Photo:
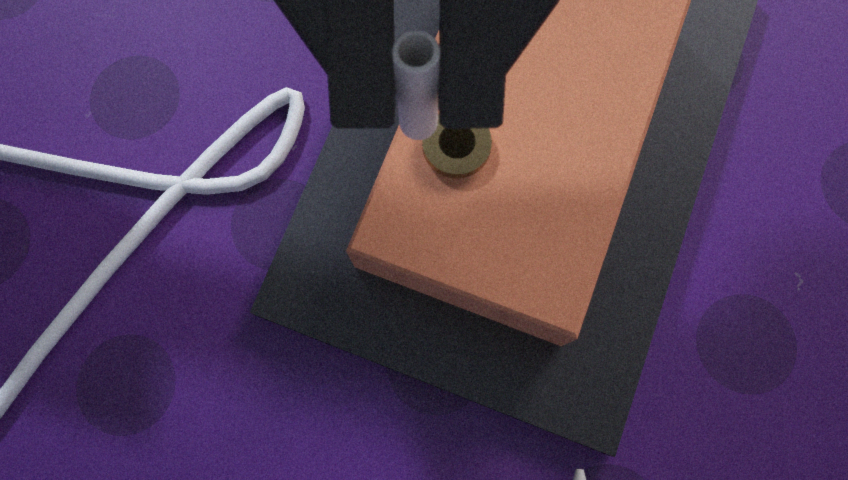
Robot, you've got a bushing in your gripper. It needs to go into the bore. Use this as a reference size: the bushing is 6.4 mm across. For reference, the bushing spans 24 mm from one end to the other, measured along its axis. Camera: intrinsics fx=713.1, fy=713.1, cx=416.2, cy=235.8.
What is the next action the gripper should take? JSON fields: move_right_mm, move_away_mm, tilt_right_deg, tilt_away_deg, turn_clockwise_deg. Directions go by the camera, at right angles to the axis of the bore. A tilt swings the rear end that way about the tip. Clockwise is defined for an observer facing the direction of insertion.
{"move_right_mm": 6.9, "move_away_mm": 2.3, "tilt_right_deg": 0, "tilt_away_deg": 0, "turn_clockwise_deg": 0}
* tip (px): (418, 122)
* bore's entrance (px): (457, 141)
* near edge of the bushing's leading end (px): (417, 140)
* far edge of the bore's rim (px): (457, 123)
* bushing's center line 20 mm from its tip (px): (416, 66)
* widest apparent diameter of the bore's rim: 37 px
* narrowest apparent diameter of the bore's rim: 35 px
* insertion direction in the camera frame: [0.02, 0.23, 0.97]
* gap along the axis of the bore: 14.1 mm
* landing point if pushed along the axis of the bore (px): (419, 151)
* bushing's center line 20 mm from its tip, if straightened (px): (416, 66)
